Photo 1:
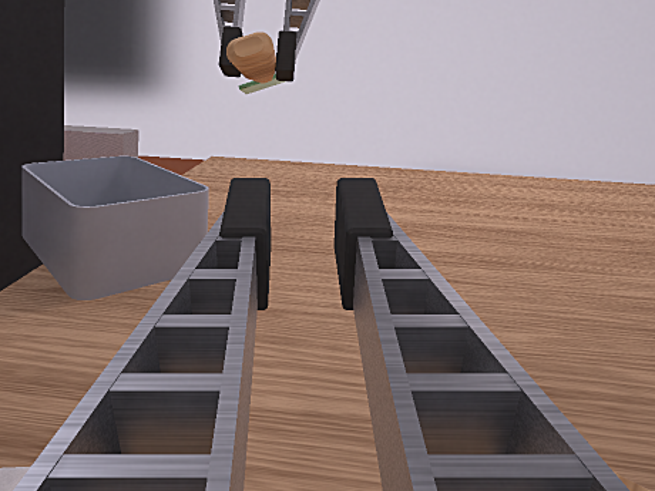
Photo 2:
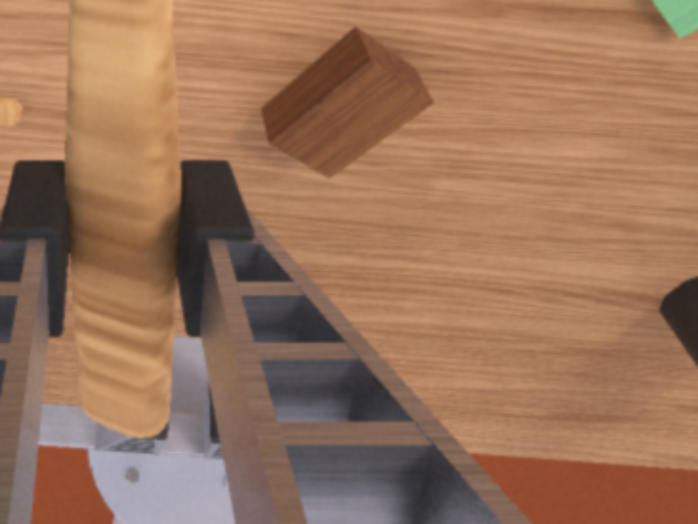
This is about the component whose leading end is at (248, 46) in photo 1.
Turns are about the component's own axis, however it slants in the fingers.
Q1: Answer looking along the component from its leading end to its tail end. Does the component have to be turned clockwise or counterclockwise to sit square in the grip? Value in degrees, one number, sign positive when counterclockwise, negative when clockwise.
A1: -23

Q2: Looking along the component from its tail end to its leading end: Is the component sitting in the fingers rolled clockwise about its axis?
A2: Yes

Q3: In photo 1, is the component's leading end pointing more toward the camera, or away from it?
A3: Toward

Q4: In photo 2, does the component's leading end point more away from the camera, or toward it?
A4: Away

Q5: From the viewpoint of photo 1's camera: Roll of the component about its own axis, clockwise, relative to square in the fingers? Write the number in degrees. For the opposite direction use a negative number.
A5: -23
